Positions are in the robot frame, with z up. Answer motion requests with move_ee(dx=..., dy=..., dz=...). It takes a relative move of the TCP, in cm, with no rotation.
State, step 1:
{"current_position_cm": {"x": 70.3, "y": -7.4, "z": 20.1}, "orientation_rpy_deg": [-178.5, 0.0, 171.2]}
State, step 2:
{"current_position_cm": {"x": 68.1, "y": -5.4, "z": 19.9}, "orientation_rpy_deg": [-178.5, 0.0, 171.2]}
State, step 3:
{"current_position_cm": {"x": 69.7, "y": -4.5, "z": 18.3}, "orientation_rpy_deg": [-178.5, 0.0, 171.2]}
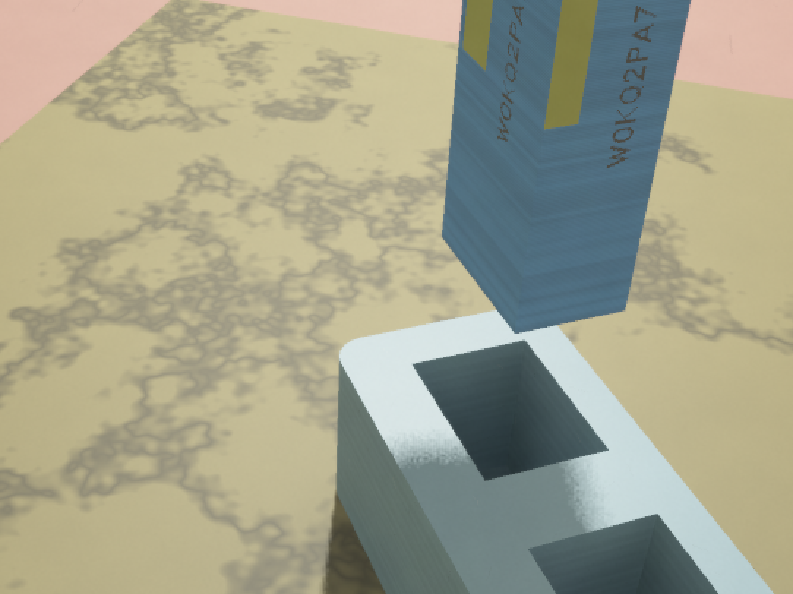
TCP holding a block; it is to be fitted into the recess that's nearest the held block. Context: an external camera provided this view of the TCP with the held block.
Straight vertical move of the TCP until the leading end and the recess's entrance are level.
move_ee(dx=0.0, dy=0.0, dz=-3.7)
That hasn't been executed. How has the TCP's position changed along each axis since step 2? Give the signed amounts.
{"x": 1.6, "y": 0.9, "z": -1.6}
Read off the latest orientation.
[-178.5, 0.0, 171.2]
